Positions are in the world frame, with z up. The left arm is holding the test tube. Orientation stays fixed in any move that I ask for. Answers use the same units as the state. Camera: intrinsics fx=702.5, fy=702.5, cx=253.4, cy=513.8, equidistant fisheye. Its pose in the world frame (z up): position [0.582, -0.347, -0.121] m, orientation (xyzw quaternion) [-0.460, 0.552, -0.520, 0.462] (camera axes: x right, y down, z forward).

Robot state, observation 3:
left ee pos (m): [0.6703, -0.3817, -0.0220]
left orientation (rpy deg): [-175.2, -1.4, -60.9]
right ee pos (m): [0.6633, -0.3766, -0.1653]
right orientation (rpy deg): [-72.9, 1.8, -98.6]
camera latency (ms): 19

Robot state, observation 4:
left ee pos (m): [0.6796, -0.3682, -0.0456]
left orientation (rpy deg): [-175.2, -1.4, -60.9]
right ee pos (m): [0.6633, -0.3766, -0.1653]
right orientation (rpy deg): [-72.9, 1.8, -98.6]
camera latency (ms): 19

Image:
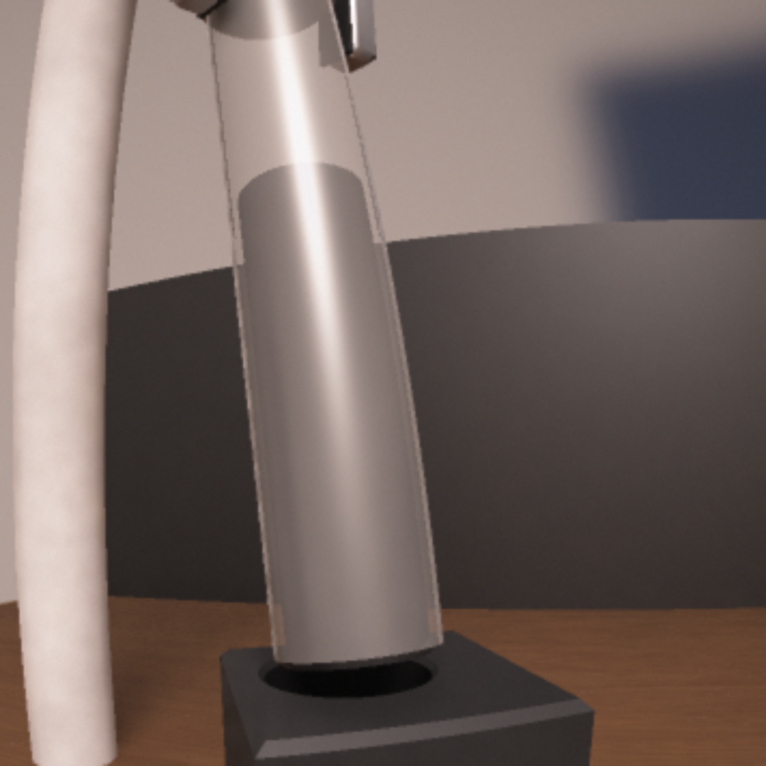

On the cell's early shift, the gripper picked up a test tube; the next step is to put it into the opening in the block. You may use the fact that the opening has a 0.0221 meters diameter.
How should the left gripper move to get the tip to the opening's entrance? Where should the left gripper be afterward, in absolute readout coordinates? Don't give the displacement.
[0.6837, -0.3679, -0.0480]
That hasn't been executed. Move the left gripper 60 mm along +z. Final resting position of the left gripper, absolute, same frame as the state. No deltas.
[0.6796, -0.3682, 0.0144]
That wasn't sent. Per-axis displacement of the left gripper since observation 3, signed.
[0.0093, 0.0135, -0.0236]
